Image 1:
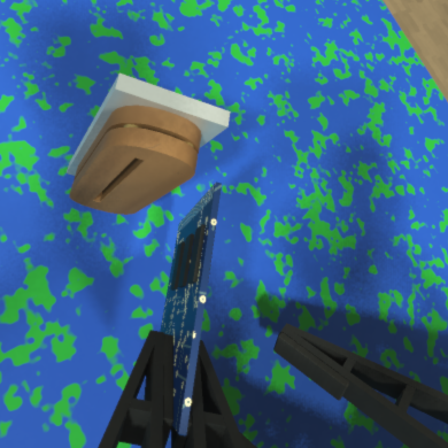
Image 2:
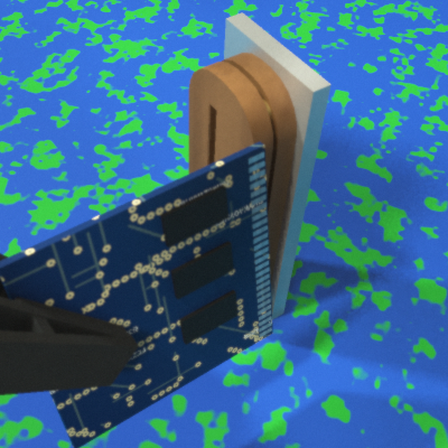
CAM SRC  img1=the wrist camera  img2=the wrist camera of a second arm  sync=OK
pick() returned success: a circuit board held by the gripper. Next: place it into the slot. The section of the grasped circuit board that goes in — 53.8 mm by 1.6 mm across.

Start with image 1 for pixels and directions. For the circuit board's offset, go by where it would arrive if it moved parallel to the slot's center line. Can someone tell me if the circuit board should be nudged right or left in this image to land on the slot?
It should be nudged left.
